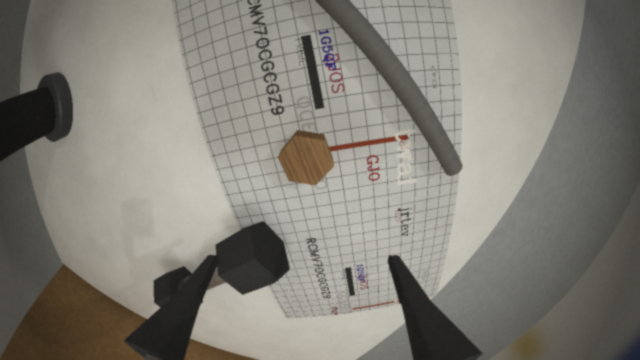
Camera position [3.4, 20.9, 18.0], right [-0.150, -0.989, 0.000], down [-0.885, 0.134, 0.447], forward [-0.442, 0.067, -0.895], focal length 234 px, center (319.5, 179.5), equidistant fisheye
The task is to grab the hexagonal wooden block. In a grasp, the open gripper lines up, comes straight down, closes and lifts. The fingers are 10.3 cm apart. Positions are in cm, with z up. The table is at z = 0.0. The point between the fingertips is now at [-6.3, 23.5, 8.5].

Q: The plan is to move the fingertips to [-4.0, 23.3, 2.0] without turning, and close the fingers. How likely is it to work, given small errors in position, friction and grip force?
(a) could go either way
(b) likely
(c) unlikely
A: c

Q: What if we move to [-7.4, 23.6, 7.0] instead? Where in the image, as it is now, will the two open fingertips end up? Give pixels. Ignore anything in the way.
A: [231, 254] and [382, 253]
